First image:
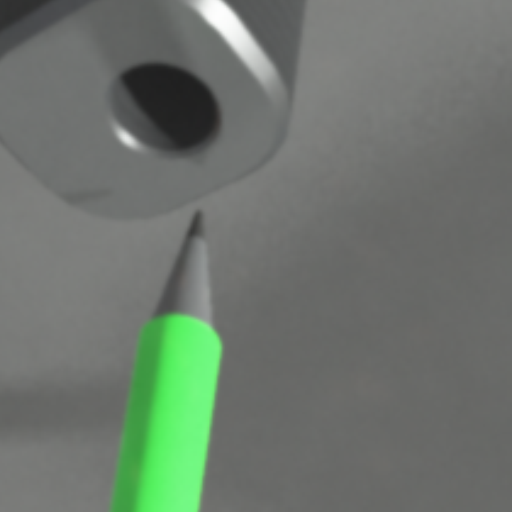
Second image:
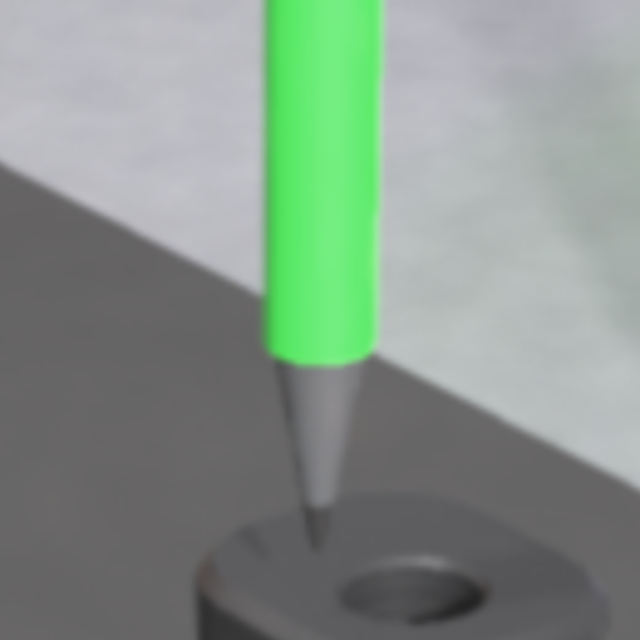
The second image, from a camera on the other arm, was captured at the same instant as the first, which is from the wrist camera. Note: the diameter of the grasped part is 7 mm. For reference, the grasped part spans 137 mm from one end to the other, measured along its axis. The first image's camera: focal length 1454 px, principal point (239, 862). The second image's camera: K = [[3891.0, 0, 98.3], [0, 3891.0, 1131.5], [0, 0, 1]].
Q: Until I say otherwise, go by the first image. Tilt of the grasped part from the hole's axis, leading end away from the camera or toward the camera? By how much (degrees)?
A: 0°
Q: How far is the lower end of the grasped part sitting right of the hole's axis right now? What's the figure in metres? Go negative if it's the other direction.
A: 0.0046
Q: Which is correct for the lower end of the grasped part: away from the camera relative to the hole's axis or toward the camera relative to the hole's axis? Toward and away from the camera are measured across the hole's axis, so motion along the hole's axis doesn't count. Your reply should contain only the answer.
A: Away
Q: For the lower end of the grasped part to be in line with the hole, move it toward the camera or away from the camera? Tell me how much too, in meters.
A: Toward, 0.0058 m
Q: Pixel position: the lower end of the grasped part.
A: (199, 213)
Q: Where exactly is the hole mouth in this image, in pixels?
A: (163, 112)
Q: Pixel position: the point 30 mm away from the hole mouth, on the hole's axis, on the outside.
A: (114, 400)
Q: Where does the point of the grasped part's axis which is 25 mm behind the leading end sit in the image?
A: (162, 447)
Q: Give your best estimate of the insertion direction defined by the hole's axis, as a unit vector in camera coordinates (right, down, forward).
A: [0.11, -0.94, 0.32]
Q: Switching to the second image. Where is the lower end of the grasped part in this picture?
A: (317, 550)
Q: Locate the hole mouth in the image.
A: (413, 589)
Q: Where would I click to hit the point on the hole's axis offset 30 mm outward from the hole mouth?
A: (424, 147)
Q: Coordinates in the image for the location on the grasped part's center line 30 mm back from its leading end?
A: (321, 95)
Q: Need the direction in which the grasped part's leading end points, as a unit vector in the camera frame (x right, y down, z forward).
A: [0.02, 0.84, 0.55]
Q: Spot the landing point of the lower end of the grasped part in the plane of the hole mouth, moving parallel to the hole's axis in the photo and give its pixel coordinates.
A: (316, 614)
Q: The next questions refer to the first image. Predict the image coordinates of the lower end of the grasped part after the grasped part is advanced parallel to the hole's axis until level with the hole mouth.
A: (205, 173)
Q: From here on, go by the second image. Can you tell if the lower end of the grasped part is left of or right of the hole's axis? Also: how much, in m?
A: Left, 0.0063 m
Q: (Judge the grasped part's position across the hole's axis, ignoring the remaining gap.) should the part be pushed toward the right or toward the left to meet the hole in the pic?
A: toward the right
